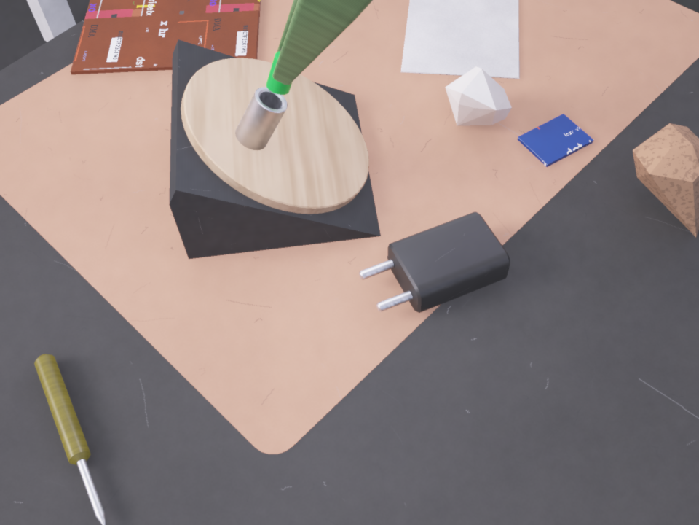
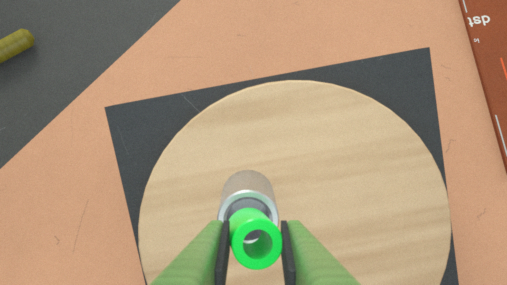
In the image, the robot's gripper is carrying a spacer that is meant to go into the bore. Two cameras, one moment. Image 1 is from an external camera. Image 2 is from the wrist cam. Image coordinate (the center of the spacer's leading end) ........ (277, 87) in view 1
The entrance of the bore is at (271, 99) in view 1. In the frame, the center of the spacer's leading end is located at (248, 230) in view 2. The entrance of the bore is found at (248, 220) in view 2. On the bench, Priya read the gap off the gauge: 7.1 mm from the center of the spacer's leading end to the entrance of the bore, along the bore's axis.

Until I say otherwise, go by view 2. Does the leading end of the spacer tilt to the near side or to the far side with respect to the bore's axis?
far side
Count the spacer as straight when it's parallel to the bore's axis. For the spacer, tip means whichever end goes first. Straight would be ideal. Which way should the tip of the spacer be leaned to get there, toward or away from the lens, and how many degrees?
Toward the lens, 8°
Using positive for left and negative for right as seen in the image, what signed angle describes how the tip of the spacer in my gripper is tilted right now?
7°
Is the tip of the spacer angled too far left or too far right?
Too far left
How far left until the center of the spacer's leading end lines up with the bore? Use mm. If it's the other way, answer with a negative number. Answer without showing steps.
+0.1
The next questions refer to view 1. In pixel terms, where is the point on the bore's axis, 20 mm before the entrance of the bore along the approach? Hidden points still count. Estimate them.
(289, 66)
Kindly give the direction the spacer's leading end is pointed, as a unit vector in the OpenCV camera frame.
[-0.32, 0.69, 0.65]
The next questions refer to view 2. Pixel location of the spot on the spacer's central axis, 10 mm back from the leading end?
(254, 238)
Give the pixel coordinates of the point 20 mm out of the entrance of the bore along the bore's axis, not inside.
(248, 250)
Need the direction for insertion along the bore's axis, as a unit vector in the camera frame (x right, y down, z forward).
[-0.02, -0.15, 0.99]
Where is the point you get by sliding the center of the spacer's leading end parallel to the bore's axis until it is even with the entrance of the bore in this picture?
(248, 220)
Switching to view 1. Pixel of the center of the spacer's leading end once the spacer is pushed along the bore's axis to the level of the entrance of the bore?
(271, 99)
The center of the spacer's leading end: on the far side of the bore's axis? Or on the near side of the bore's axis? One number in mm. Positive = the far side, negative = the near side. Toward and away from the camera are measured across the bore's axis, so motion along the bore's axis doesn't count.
+0.1
